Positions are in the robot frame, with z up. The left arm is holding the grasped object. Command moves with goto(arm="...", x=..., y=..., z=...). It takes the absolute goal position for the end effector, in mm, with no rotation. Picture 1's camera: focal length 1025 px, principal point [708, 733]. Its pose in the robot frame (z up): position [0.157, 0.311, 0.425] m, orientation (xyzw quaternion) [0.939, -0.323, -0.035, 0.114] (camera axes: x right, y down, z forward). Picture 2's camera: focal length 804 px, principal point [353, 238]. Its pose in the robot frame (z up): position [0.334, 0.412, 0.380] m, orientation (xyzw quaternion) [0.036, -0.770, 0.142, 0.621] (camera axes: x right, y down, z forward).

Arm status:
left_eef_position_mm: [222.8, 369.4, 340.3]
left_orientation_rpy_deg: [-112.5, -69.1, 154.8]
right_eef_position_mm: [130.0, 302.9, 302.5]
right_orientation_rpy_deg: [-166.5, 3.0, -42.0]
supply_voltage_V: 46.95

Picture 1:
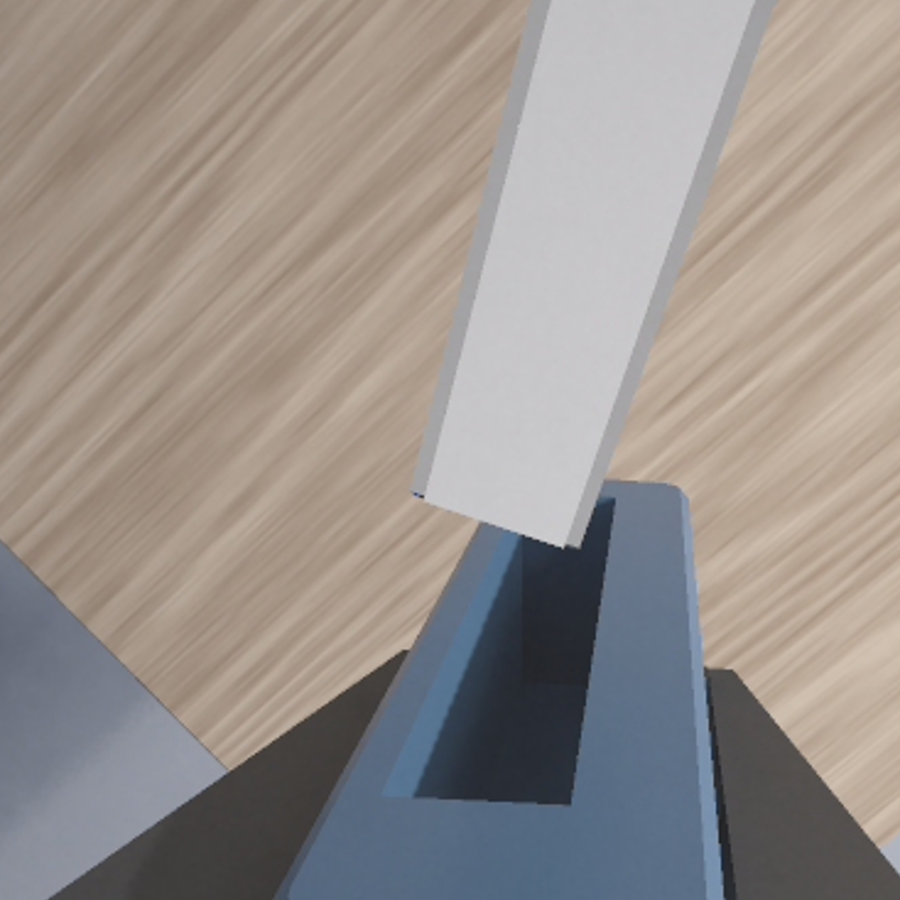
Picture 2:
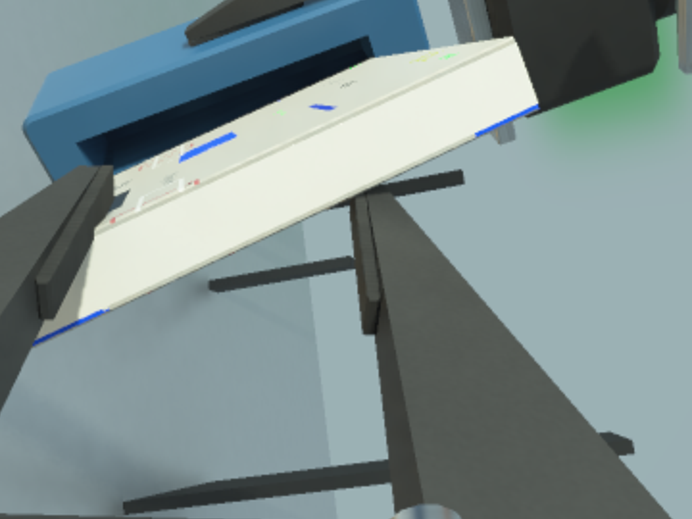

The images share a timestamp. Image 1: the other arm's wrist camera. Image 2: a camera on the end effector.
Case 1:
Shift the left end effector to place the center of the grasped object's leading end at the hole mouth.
goto(arm="left", x=204.7, y=350.5, z=334.6)

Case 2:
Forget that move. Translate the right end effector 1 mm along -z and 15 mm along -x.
goto(arm="right", x=115.0, y=302.9, z=301.5)
